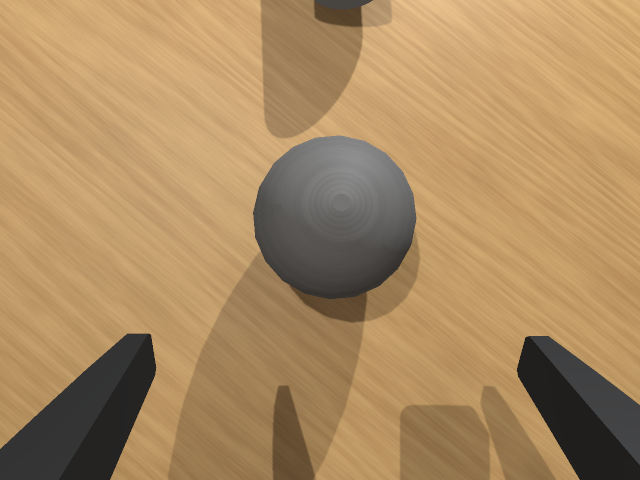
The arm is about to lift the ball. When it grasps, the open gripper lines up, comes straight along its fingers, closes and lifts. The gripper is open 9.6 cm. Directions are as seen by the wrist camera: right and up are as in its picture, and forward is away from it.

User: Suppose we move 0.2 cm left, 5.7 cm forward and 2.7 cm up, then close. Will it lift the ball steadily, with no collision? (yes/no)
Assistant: no
